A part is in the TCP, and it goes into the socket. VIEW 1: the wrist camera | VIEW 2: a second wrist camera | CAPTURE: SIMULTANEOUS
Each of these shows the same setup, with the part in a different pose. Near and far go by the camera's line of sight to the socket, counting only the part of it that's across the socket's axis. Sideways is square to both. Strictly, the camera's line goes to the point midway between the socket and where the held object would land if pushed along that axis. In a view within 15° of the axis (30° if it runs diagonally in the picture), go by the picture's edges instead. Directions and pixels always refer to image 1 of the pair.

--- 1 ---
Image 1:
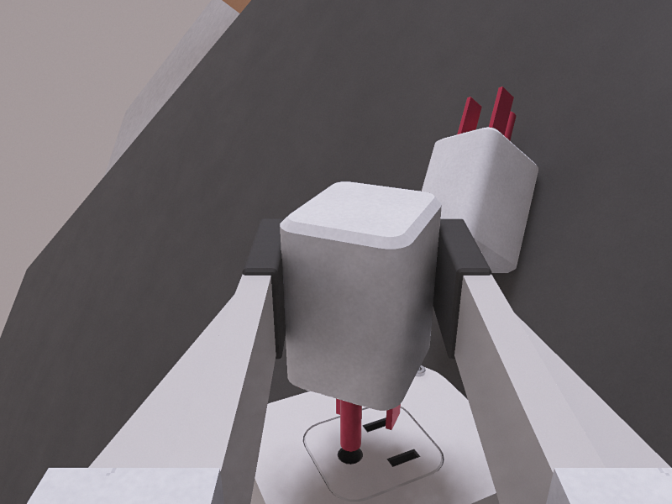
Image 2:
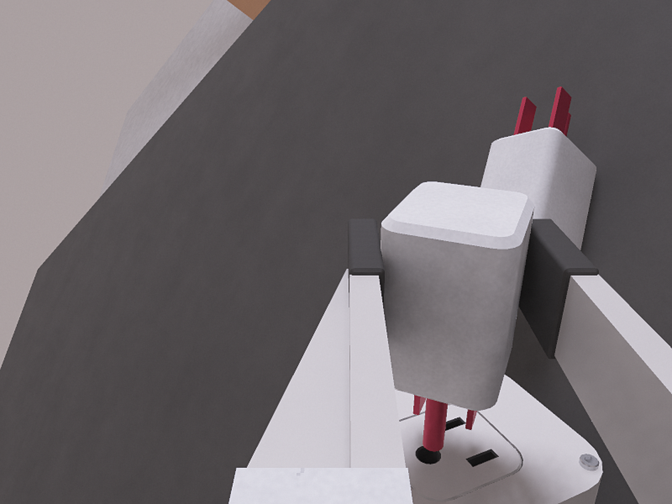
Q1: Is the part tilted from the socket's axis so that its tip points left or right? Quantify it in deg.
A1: 0°

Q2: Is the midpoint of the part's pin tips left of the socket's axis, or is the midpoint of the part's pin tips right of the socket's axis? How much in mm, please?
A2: Left, 2.9 mm

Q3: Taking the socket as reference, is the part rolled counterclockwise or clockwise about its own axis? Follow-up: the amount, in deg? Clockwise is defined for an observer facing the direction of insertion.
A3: Counterclockwise, 41°

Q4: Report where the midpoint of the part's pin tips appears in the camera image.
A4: (360, 428)

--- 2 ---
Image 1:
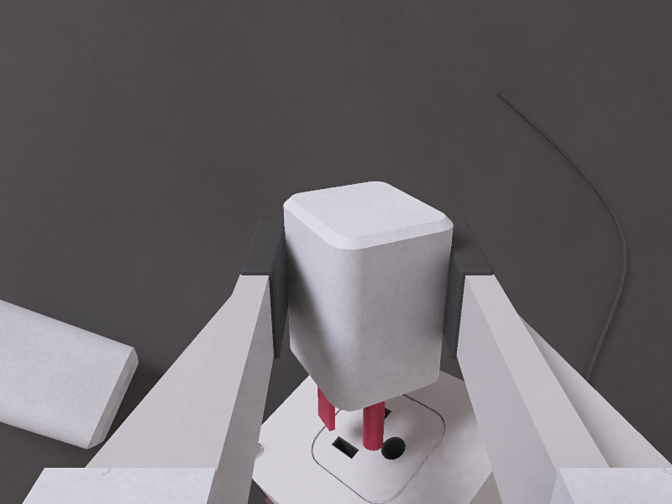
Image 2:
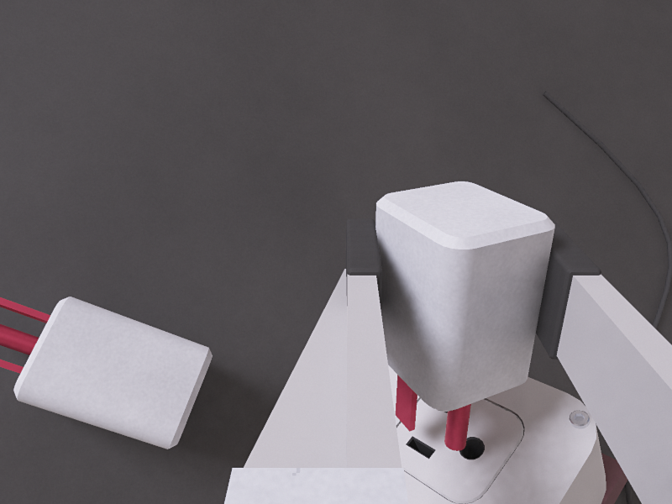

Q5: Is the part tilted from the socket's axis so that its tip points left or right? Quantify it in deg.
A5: Left, 24°

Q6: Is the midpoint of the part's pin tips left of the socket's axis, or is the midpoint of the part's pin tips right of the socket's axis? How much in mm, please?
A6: Left, 2.1 mm

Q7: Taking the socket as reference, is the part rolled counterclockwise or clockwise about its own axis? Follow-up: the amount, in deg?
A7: Clockwise, 16°

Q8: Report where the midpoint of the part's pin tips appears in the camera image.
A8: (360, 428)

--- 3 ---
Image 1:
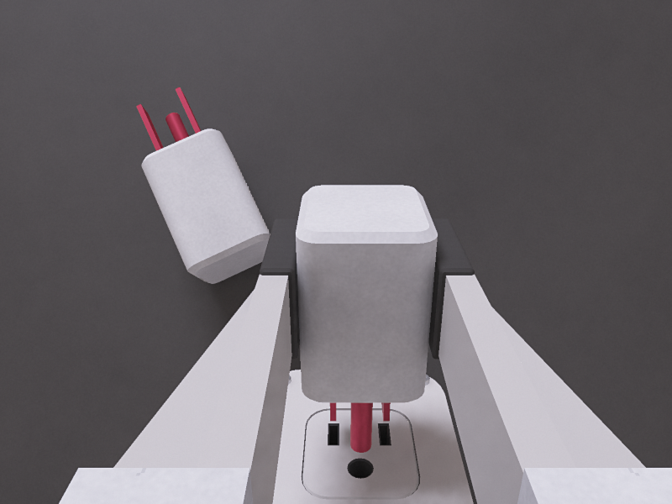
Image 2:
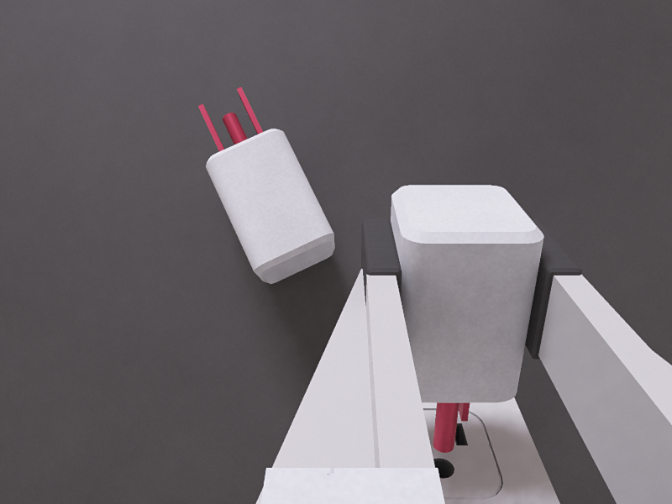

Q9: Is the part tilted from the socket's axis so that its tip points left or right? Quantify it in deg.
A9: 0°

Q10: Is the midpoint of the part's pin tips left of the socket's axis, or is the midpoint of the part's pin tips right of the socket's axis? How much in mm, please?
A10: 0.0 mm

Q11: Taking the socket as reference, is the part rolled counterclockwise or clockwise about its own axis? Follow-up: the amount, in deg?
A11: 0°

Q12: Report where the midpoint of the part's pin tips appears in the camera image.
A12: (360, 428)

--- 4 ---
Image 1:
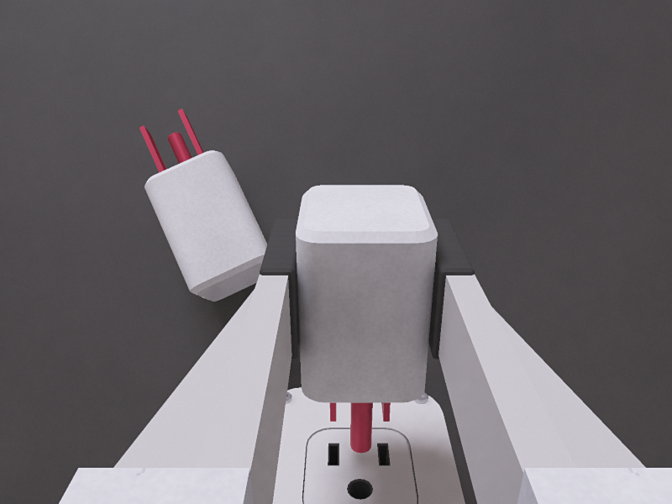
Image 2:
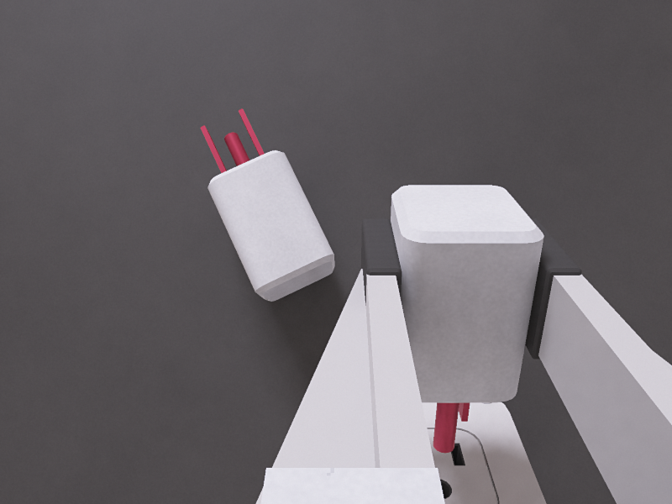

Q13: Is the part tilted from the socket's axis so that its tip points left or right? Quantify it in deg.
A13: 0°

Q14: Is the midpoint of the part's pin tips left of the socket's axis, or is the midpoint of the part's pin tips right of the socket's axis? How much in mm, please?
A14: 0.0 mm

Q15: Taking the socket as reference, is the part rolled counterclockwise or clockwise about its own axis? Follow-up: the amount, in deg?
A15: 0°

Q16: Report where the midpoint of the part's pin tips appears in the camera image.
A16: (360, 428)

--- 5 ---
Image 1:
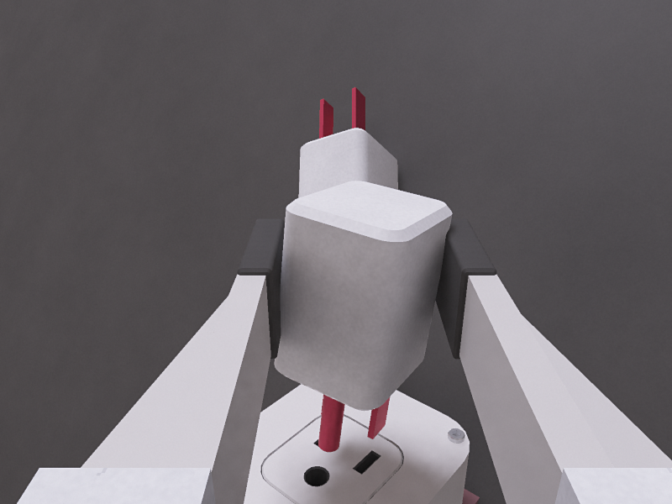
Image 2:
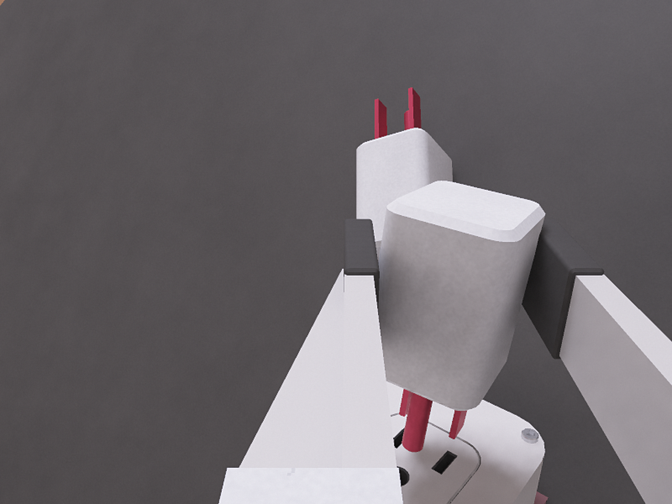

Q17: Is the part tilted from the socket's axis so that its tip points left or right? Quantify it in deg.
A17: Left, 6°

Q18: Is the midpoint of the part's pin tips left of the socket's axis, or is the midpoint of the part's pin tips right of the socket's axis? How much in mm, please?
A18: Right, 2.1 mm

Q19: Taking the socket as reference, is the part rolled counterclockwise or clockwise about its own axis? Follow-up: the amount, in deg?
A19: Counterclockwise, 9°

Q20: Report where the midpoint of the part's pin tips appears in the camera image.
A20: (341, 432)

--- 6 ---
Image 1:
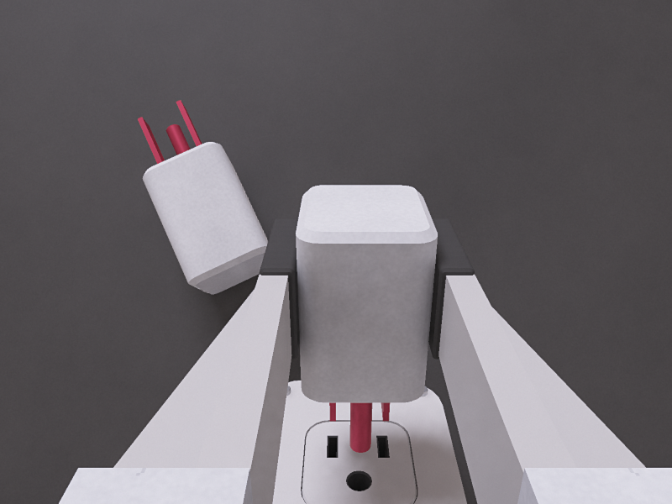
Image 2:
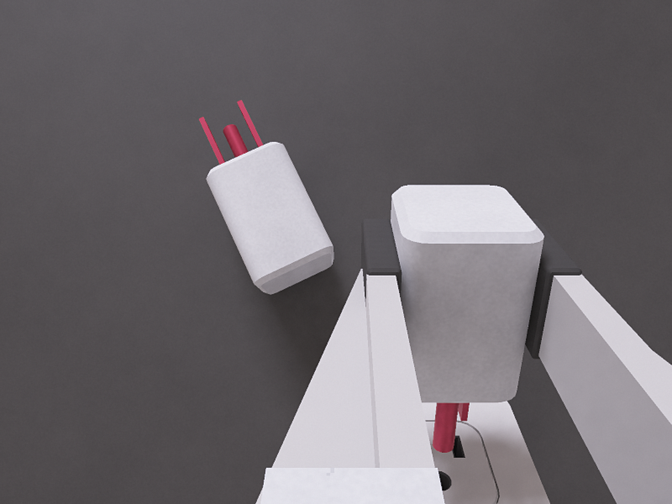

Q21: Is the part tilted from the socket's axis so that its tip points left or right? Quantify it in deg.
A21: 0°

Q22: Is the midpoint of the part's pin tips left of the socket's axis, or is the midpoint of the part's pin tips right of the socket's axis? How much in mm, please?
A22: Right, 0.1 mm

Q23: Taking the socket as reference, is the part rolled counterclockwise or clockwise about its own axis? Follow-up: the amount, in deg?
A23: 0°

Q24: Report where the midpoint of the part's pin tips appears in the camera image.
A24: (359, 428)
